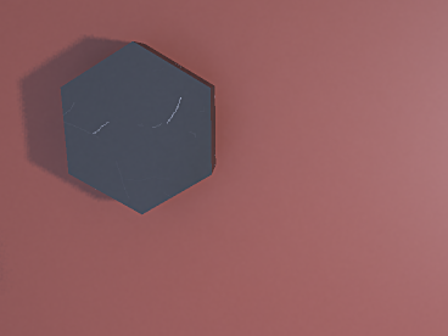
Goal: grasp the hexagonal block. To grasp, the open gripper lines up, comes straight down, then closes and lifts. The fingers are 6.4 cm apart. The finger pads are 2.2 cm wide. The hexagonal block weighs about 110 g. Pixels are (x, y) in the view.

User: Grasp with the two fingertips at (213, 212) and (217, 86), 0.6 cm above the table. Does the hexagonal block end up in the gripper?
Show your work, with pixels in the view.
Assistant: Way in: a finger hits the hexagonal block at (189, 84).
Answer: No.
